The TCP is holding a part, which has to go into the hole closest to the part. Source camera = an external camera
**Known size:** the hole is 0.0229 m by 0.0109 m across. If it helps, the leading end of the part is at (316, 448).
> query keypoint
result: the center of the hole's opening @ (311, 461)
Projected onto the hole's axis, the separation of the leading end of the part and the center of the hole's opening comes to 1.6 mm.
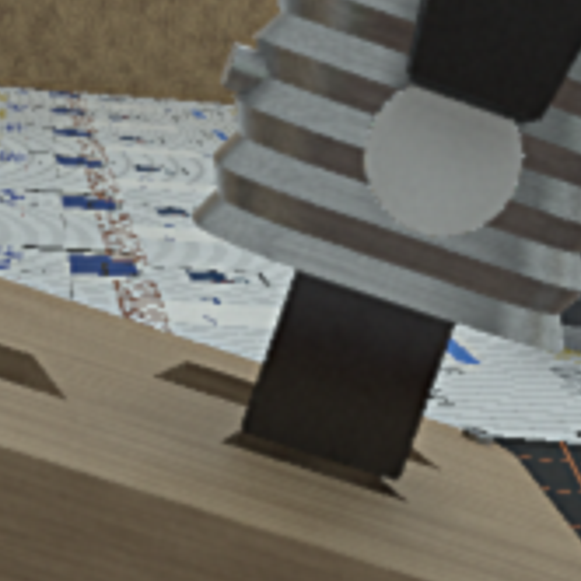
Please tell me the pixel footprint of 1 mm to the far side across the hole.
1.7
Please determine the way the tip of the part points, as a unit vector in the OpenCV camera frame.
[-0.33, 0.94, 0.01]
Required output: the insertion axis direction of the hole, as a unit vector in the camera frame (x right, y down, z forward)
[-0.33, 0.94, 0.01]
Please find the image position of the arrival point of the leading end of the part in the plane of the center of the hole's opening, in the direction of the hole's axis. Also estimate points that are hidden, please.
(311, 461)
